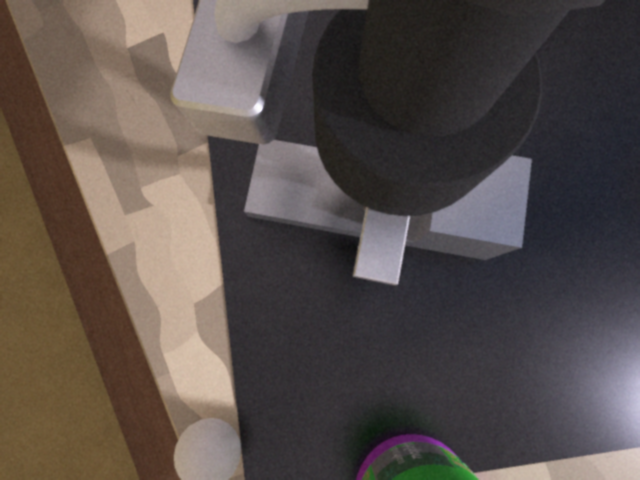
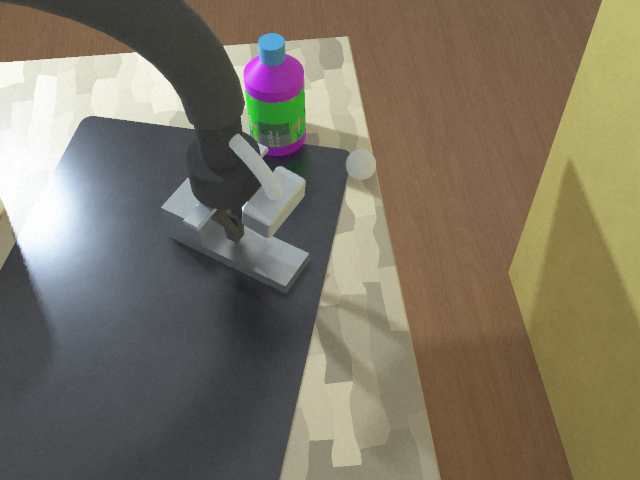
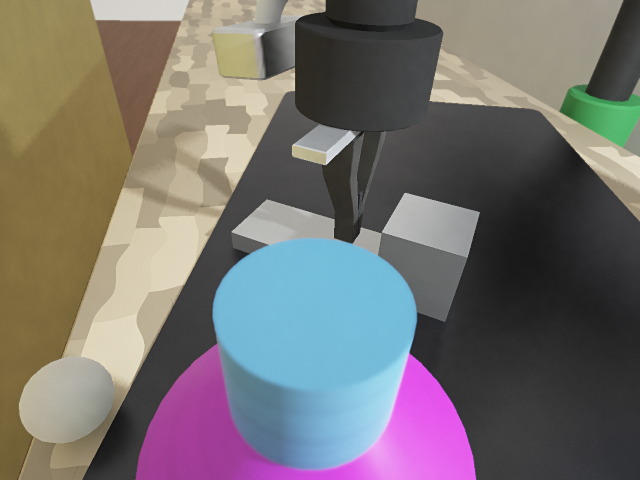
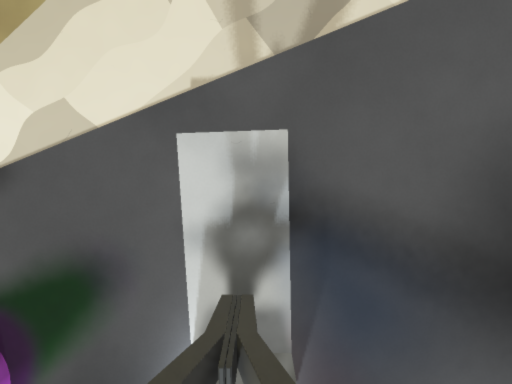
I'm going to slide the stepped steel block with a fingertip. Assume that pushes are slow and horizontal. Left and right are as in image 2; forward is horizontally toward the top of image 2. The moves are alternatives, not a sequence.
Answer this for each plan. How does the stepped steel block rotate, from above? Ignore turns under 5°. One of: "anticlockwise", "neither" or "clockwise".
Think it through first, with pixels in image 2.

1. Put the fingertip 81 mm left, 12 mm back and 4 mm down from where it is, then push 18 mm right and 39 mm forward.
Center of mass: (218, 229)
Path: (156, 248) to (178, 218)
Looking along the push, its line passes 46 mm left of the center of mass.
Pushing on the left turns it clockwise.
Answer: clockwise

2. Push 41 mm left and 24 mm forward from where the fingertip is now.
Center of mass: (218, 229)
Path: (235, 236) to (198, 218)
The line of the push goes through the center of mass.
That leaves almost no lever to turn it.
Answer: neither

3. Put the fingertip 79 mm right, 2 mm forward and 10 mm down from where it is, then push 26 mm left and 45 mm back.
Center of mass: (218, 229)
Path: (312, 240) to (287, 276)
Looking along the push, its line passes 90 mm left of the center of mass.
Pushing on the left turns it clockwise.
Answer: clockwise

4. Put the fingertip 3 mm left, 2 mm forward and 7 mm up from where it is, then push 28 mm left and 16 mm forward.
Center of mass: (218, 229)
Path: (232, 230) to (207, 218)
Looking along the push, its line passes 1 mm right of the center of mass.
That leaves almost no lever to turn it.
Answer: neither

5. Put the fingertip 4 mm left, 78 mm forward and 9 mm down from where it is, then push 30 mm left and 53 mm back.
Center of mass: (218, 229)
Path: (237, 185) to (206, 222)
Looking along the push, its line passes 20 mm right of the center of mass.
Pushing on the right turns it counterclockwise.
Answer: anticlockwise

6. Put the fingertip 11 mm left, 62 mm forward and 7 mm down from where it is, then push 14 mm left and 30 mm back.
Center of mass: (218, 229)
Path: (230, 195) to (215, 216)
Looking along the push, its line passes 14 mm right of the center of mass.
Pushing on the right turns it counterclockwise.
Answer: anticlockwise

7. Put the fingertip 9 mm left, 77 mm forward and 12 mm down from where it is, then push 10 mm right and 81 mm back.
Center of mass: (218, 229)
Path: (233, 187) to (237, 245)
Looking along the push, its line passes 18 mm left of the center of mass.
Pushing on the left turns it clockwise.
Answer: clockwise

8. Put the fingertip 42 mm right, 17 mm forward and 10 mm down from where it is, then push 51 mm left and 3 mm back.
Center of mass: (218, 229)
Path: (277, 229) to (229, 231)
Looking along the push, its line passes 2 mm right of the center of mass.
The fingertip meets that side 57° from head-on, so it slides along it, and the force ends up left of the center of mass.
That turns it clockwise.
Answer: clockwise
